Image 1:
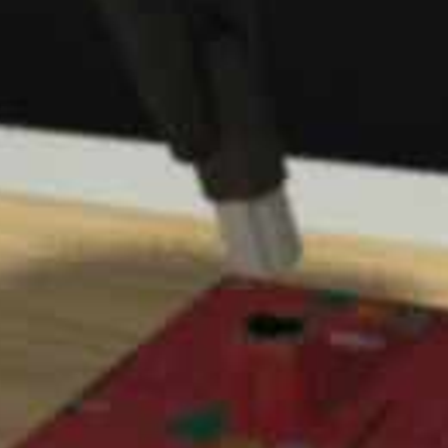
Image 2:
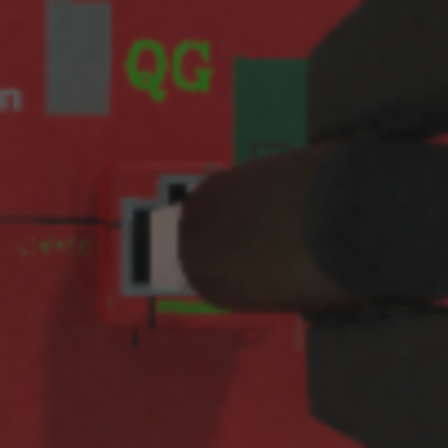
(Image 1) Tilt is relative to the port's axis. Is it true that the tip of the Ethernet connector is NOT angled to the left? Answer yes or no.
yes
